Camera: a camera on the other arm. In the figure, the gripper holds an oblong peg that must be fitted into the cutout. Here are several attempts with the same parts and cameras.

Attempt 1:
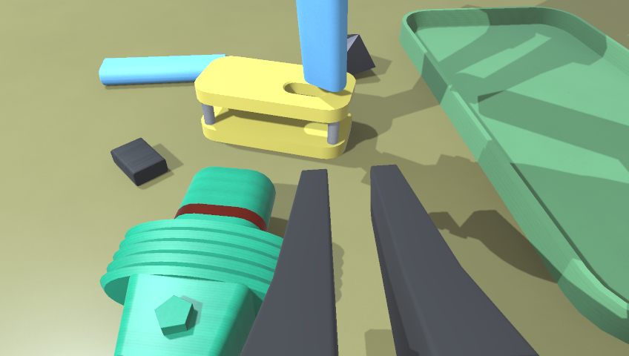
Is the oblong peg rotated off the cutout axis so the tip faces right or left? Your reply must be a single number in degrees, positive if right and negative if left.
4
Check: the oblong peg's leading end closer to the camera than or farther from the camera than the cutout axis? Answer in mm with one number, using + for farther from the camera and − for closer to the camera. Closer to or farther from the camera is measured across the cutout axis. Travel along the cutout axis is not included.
-1.0
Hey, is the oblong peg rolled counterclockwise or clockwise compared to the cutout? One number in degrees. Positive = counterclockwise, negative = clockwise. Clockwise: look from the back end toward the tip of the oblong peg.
-15
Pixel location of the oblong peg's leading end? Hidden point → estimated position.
(325, 80)
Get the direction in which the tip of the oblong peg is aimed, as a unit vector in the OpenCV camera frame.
[0.05, 0.50, 0.86]

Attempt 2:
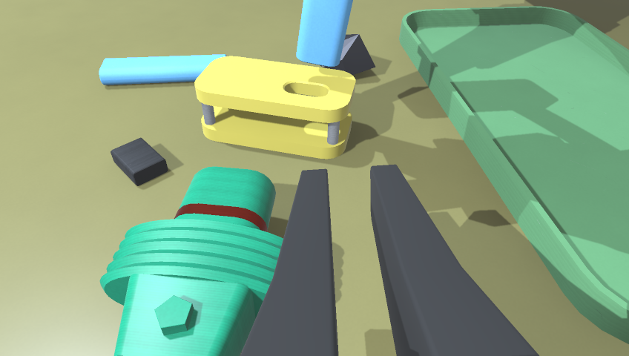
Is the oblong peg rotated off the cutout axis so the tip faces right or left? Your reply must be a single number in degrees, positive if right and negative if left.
-7
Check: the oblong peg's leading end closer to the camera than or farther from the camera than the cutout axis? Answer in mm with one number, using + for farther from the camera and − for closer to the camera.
8.4
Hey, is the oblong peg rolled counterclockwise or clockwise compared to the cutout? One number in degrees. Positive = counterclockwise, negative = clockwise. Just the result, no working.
8
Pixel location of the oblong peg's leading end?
(317, 59)
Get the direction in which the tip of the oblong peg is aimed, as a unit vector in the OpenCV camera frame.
[-0.15, 0.70, 0.69]

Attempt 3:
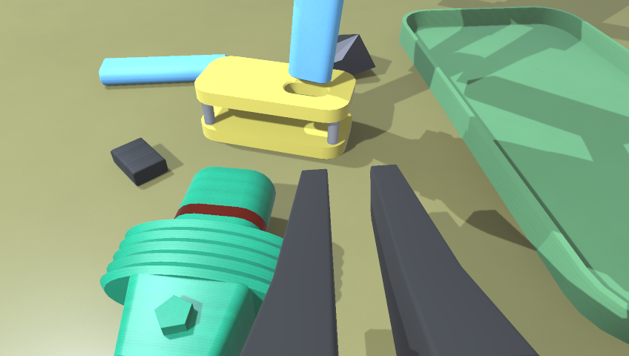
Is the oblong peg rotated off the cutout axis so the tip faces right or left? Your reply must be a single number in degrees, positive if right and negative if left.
-5
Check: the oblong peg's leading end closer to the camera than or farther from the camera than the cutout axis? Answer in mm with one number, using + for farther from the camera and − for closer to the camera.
4.7
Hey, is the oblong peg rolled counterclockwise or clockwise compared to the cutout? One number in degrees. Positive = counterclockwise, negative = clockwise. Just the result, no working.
0
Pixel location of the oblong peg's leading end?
(309, 75)
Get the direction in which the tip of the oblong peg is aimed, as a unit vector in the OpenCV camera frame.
[-0.11, 0.72, 0.68]

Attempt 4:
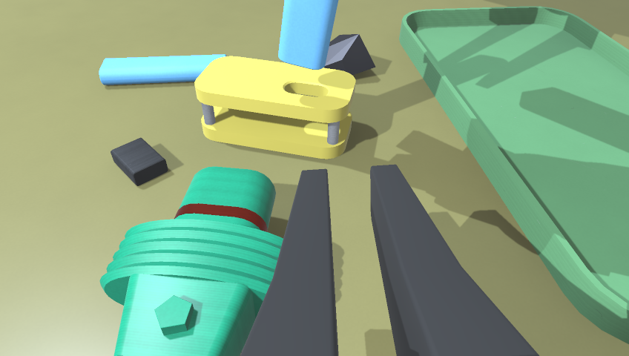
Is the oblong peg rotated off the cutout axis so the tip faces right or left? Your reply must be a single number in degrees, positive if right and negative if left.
-8
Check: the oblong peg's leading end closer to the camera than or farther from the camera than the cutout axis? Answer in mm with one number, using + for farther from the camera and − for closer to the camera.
-6.5
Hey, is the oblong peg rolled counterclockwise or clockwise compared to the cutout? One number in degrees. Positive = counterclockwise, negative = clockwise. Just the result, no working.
2
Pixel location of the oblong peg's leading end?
(301, 61)
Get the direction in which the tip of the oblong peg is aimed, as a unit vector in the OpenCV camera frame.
[-0.16, 0.70, 0.70]

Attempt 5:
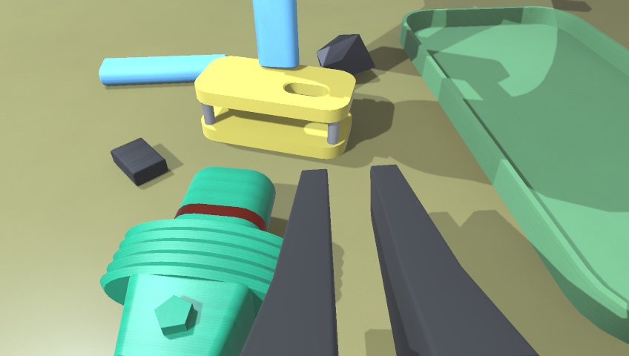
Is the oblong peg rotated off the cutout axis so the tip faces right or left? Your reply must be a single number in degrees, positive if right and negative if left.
3
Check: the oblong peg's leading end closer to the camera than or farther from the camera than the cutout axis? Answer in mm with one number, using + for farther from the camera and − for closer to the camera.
19.8
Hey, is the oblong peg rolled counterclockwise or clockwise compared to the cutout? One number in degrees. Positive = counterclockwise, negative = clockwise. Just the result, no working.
0
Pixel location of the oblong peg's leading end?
(279, 64)
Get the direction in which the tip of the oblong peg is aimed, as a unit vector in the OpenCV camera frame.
[0.03, 0.82, 0.57]
